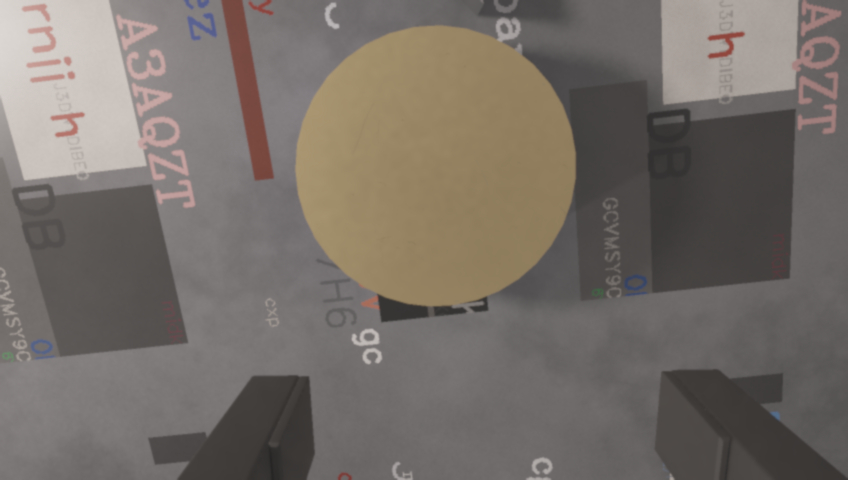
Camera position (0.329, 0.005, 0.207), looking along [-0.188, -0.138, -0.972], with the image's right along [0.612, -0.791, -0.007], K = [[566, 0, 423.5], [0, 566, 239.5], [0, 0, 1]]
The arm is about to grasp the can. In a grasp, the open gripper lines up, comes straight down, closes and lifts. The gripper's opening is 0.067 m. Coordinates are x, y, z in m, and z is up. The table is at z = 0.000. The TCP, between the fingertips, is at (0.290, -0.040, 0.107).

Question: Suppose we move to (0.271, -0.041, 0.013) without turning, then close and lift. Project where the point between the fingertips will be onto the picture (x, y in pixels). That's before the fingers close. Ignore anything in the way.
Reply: (427, 314)

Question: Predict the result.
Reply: The fingers miss it, and close on air.

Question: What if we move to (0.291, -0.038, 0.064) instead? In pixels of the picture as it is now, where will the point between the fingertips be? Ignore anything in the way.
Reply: (463, 320)

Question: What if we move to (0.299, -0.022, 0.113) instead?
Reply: (439, 337)
